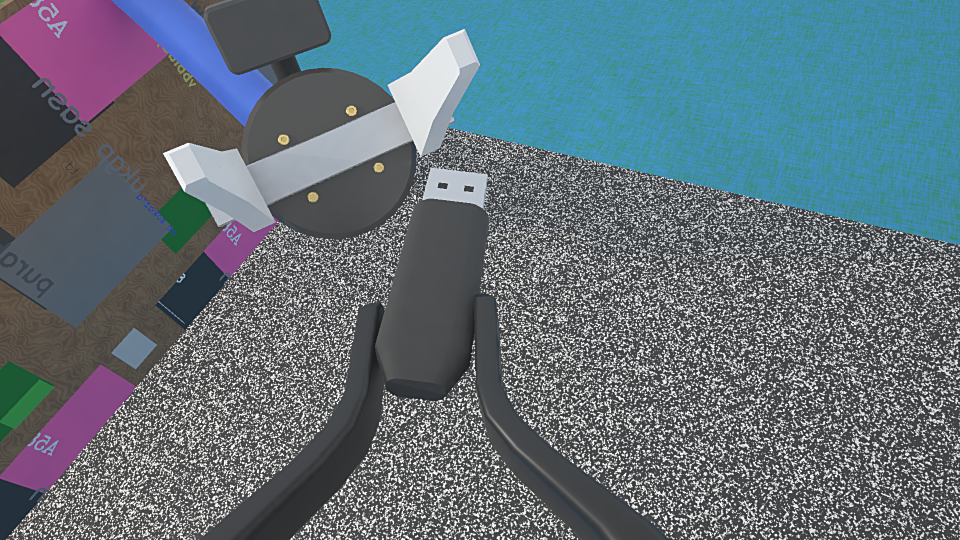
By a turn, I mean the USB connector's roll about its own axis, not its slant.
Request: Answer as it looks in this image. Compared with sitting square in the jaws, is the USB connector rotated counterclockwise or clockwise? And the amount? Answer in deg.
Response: Clockwise, 10°
